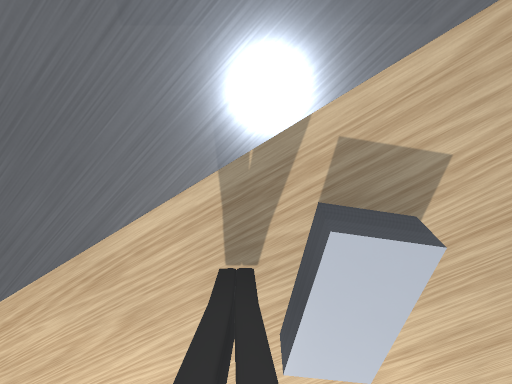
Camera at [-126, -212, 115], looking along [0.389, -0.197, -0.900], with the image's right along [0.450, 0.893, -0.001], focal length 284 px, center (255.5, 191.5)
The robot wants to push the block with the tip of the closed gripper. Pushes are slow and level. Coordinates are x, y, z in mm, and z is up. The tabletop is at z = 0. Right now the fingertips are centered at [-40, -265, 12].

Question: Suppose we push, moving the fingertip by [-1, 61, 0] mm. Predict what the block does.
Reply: It slides, and turns clockwise by about 30° (seen from above).
